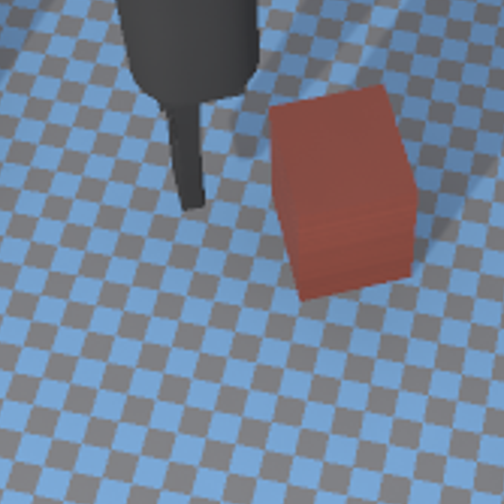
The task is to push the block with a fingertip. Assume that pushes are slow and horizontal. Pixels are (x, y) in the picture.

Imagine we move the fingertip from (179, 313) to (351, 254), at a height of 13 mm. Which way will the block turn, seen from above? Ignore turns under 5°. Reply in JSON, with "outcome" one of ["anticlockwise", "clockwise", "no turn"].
{"outcome": "anticlockwise"}
